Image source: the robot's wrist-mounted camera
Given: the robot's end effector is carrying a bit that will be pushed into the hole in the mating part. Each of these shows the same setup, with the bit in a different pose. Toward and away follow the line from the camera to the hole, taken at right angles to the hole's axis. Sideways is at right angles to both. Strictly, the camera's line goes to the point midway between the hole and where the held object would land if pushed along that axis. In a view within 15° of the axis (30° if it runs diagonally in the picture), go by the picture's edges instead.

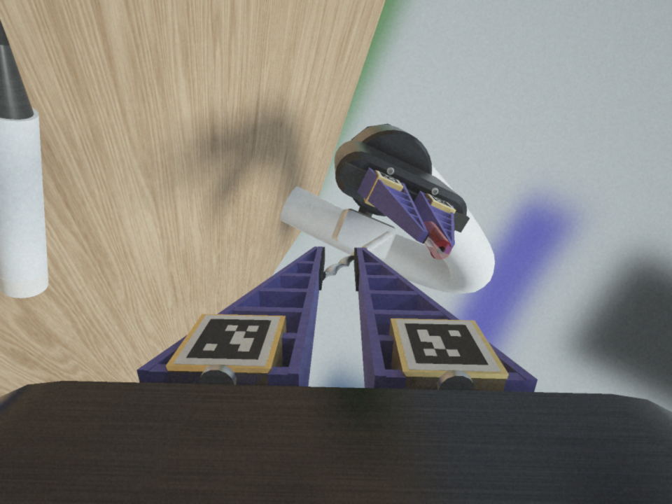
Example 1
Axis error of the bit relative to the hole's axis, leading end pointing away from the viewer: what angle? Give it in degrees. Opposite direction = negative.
22

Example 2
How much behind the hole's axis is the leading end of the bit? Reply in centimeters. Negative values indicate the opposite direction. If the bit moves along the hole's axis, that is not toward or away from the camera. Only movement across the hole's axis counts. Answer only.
-1.97

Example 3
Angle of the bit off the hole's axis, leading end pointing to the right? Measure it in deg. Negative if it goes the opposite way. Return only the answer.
24
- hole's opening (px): (441, 250)
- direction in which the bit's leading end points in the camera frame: [0.50, -0.29, 0.82]

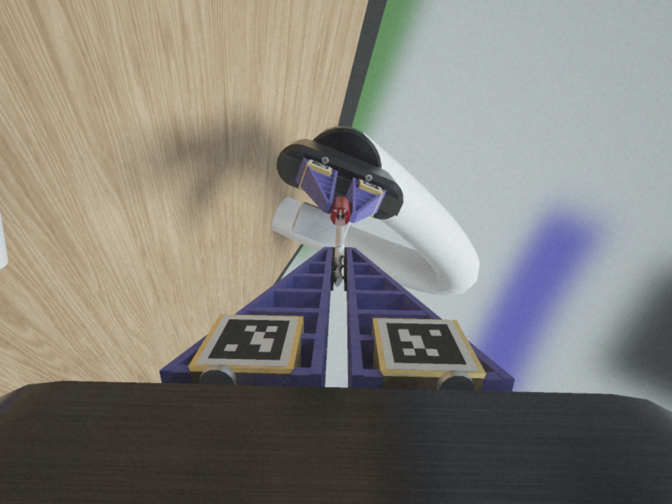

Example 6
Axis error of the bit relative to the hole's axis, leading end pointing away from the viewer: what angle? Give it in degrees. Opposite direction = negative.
0

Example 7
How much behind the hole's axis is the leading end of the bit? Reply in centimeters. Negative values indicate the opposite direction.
0.00

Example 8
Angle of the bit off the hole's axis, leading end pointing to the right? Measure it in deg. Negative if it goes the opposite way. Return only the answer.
0
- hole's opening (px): (340, 217)
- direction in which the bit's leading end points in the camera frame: [0.01, -0.37, 0.93]

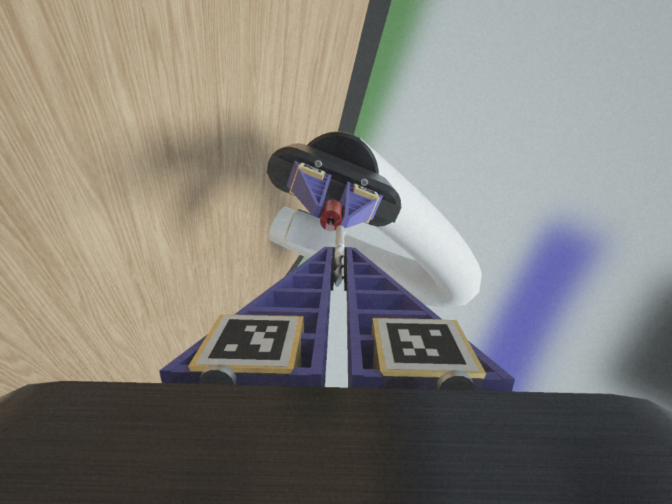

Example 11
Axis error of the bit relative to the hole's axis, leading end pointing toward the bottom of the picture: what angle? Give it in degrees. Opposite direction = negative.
-2

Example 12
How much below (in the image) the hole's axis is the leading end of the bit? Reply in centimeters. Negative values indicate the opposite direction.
0.25

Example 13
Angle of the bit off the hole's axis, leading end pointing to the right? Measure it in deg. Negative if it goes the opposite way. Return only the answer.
0
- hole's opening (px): (330, 221)
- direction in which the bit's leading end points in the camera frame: [0.01, -0.37, 0.93]

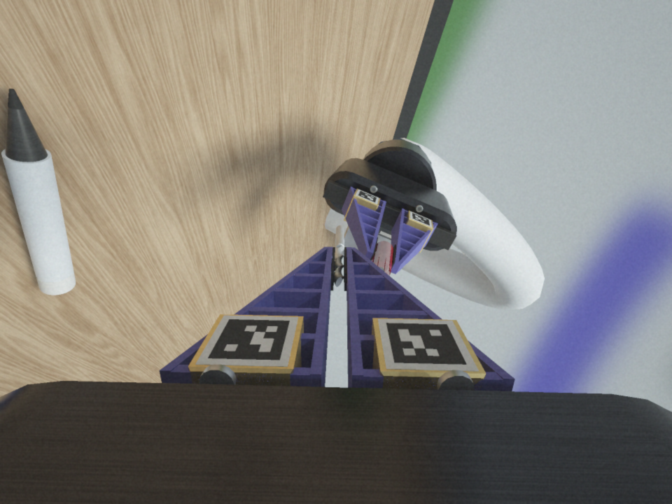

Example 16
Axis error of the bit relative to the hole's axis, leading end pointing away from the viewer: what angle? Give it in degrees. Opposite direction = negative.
5

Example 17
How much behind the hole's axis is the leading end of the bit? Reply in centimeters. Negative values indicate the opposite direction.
-1.56

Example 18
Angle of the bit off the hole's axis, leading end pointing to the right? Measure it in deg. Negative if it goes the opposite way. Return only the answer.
-9
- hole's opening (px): (380, 270)
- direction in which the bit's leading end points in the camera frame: [0.01, -0.37, 0.93]

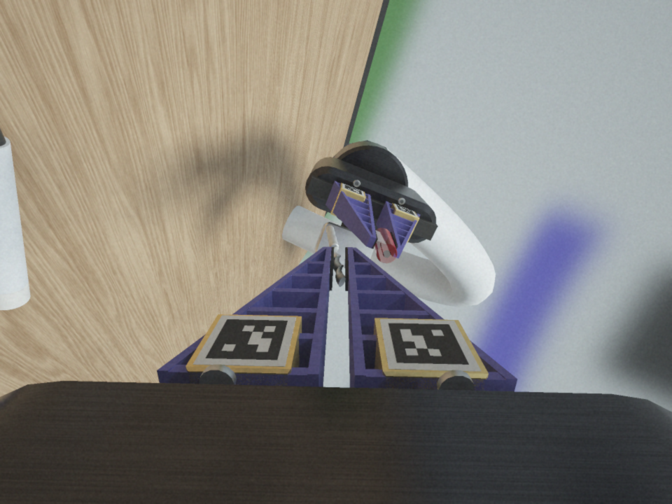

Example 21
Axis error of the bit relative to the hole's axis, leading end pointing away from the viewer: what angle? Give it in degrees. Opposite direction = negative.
-1

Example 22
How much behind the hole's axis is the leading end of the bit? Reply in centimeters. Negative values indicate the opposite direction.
-1.71

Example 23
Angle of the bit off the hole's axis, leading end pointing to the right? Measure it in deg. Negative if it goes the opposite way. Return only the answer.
-6
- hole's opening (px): (386, 254)
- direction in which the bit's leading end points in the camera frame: [-0.09, -0.37, 0.93]

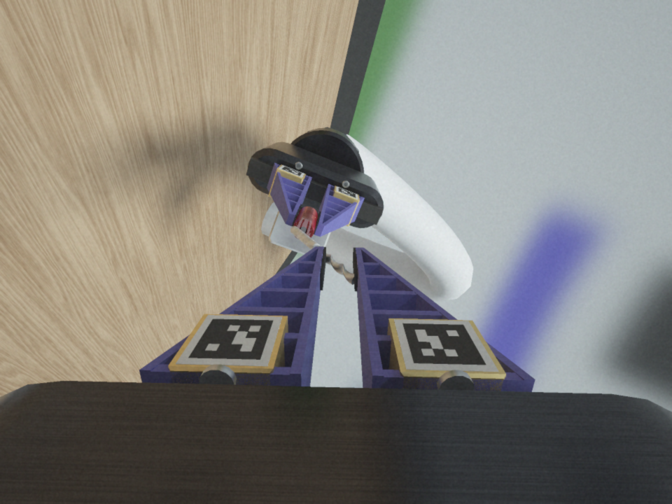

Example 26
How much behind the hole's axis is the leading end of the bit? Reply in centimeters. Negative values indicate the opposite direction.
-0.05

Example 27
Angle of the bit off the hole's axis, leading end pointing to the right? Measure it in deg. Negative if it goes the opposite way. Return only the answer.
-26
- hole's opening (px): (303, 230)
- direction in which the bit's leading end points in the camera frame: [-0.45, -0.35, 0.82]

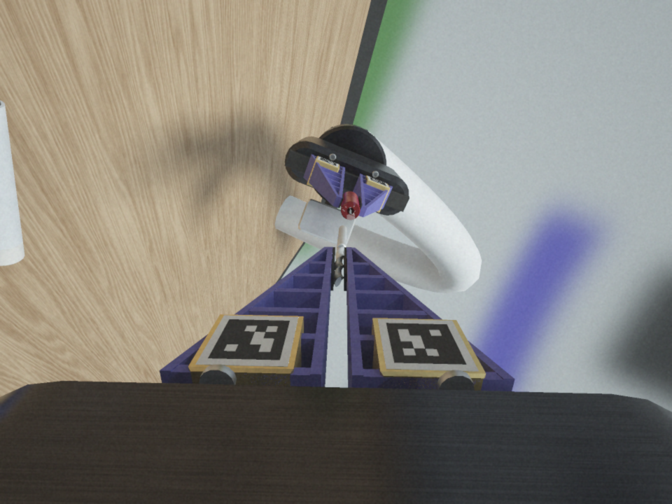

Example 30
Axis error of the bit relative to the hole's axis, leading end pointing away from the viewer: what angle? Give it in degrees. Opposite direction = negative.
0

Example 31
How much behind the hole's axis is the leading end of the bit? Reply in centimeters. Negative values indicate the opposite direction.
0.15

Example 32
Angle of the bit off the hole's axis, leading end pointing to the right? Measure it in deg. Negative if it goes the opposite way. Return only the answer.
2
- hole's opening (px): (350, 210)
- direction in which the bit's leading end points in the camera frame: [0.04, -0.37, 0.93]

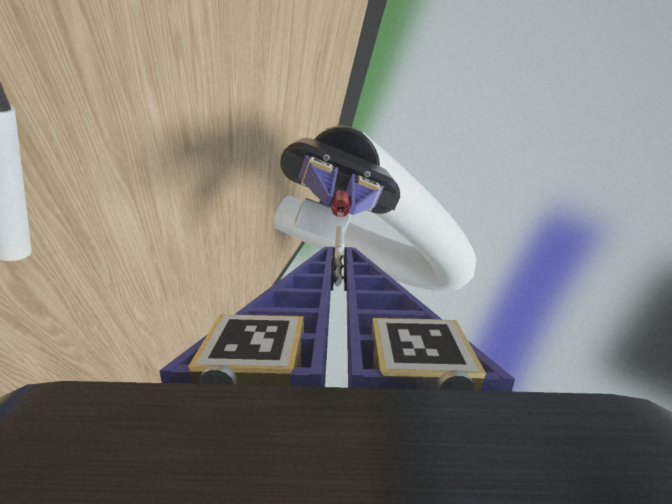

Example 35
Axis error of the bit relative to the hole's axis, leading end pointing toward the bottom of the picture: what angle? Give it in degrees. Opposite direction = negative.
0

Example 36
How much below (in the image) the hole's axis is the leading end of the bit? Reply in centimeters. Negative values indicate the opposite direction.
0.00

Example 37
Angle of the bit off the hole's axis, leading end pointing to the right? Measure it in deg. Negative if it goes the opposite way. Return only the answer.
0
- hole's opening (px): (340, 208)
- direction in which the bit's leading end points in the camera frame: [0.01, -0.37, 0.93]
